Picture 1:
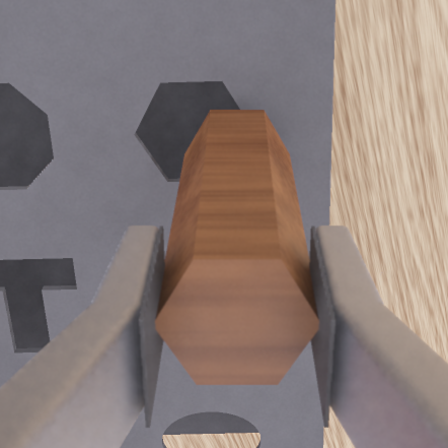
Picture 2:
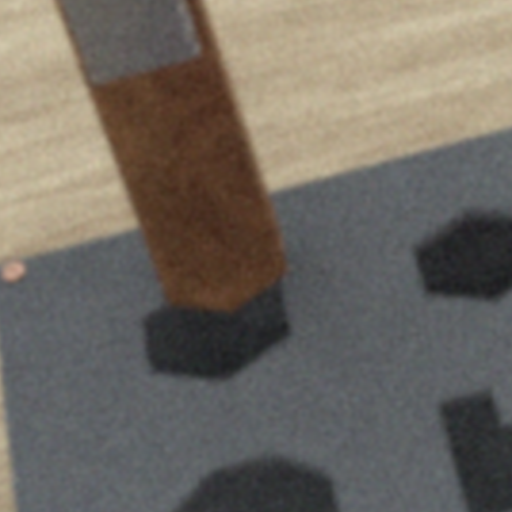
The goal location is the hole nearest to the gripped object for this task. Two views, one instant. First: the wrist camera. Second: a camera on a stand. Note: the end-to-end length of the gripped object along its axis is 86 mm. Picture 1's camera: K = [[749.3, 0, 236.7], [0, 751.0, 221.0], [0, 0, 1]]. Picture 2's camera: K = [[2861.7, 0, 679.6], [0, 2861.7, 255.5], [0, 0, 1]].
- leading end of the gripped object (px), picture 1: (237, 154)
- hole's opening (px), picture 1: (194, 133)
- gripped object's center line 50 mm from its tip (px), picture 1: (237, 233)
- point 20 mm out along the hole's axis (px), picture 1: (190, 159)
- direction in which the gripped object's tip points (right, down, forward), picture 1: [0.00, -0.42, 0.91]
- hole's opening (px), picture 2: (215, 327)
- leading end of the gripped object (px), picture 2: (224, 265)
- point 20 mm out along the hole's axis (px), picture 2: (191, 253)
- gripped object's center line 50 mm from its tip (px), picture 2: (157, 74)
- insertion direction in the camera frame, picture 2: [0.13, 0.74, 0.66]
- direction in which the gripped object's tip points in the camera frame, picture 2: [0.15, 0.73, 0.66]
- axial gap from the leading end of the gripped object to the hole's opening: 5 mm
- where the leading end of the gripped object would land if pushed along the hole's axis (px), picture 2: (230, 283)
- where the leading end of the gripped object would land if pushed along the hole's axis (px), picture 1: (237, 147)

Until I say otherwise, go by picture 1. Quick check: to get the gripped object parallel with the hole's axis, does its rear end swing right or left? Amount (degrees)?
0°

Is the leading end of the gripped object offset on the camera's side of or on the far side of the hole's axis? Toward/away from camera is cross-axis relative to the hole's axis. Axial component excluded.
far side

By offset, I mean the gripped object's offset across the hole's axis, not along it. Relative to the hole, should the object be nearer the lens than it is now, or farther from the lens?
Nearer

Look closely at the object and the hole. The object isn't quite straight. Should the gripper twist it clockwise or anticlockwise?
anticlockwise

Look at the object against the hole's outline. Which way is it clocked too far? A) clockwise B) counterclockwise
A

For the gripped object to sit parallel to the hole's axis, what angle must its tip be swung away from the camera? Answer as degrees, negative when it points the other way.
-1

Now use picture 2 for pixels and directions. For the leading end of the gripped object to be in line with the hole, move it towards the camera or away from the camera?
towards

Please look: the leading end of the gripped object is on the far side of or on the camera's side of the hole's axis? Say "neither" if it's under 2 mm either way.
far side
